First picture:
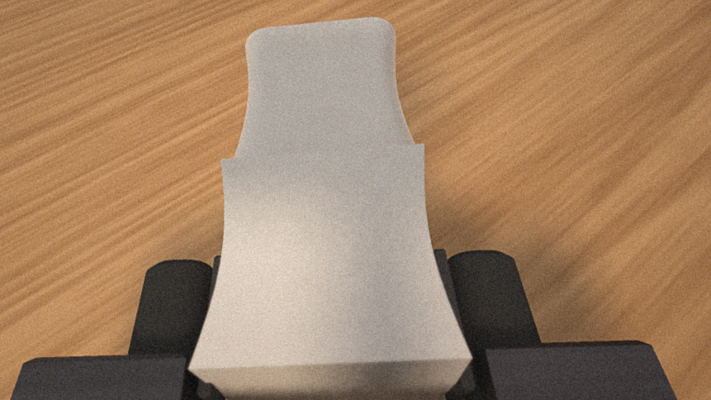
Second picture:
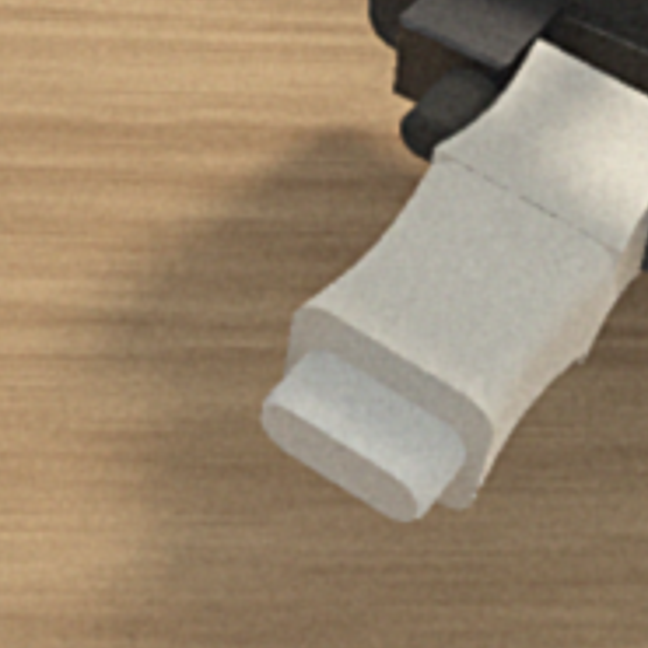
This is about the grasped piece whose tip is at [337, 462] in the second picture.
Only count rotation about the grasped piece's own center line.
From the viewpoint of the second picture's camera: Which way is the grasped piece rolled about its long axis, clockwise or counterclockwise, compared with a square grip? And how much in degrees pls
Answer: 4.5° clockwise

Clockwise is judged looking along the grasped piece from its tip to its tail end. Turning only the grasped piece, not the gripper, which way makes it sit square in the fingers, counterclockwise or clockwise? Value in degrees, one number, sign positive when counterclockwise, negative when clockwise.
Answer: 4.5

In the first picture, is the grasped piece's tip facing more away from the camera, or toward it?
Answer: Away

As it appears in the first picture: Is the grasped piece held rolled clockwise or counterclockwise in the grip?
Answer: Counterclockwise
